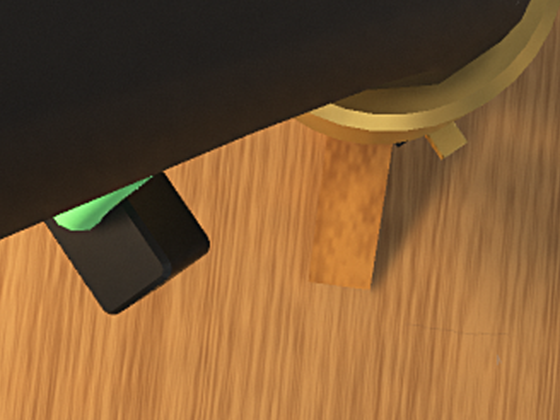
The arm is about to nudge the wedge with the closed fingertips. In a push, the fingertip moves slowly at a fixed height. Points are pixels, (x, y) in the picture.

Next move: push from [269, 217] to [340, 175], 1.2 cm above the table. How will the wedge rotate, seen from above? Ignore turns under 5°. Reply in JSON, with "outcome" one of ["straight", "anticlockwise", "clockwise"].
{"outcome": "anticlockwise"}
